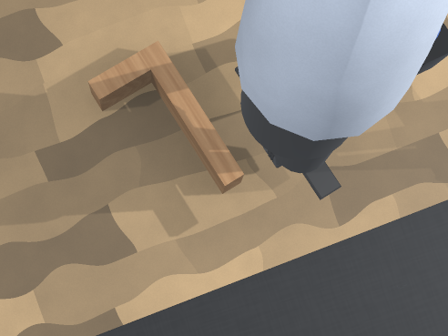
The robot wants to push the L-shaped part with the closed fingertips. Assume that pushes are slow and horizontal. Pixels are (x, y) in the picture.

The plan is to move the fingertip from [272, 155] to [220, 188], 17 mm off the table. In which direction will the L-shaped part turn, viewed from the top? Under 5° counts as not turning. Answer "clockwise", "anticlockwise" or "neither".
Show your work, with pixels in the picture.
In the picture, it goes mostly left.
The center of mass is at [171, 108].
The push's line passes below the center of mass.
Pushing left, below the center of mass, turns it clockwise.
Answer: clockwise
